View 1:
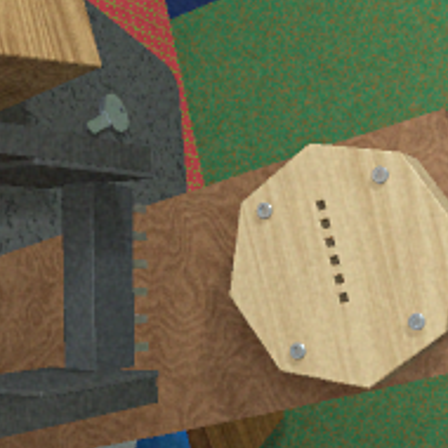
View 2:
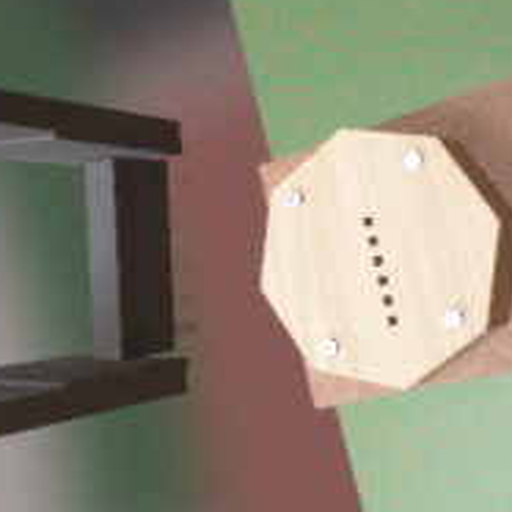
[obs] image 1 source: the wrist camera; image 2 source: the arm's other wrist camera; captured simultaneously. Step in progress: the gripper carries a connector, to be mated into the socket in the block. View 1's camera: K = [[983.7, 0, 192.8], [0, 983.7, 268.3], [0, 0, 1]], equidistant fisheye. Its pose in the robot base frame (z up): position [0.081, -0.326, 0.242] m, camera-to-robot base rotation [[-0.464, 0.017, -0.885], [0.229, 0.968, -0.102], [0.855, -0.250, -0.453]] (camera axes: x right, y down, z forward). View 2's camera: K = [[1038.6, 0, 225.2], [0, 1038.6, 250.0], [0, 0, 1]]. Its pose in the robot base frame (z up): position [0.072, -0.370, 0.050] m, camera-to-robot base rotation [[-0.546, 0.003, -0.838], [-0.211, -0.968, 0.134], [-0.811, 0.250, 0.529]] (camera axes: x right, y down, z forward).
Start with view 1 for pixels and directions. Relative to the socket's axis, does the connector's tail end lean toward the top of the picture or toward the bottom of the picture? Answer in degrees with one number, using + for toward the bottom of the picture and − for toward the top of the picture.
-1
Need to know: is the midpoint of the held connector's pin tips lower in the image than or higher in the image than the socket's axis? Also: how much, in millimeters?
6 mm lower
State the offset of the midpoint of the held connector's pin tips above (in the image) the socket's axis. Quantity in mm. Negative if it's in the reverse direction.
-6
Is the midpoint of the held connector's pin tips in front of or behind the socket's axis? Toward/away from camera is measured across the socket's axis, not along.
behind
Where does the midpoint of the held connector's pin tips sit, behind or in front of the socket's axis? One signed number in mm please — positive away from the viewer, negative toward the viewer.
4
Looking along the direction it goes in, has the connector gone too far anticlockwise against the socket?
No
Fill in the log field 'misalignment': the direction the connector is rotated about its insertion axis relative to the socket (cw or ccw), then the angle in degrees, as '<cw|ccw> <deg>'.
cw 13
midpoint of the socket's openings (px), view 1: (331, 251)
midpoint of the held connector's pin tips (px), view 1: (143, 278)
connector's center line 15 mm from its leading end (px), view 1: (101, 276)
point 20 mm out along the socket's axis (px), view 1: (303, 250)
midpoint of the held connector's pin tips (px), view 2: (189, 253)
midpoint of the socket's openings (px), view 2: (380, 270)
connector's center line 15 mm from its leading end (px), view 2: (134, 257)
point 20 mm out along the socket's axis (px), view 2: (344, 273)
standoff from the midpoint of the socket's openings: 89 mm
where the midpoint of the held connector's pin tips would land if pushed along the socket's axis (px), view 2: (397, 245)
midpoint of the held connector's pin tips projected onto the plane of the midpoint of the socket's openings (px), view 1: (315, 275)
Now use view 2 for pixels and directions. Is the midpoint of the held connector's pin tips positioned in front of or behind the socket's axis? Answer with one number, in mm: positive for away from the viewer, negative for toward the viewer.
-5
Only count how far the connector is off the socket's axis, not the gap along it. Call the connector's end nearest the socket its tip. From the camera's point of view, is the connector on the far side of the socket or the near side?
The near side
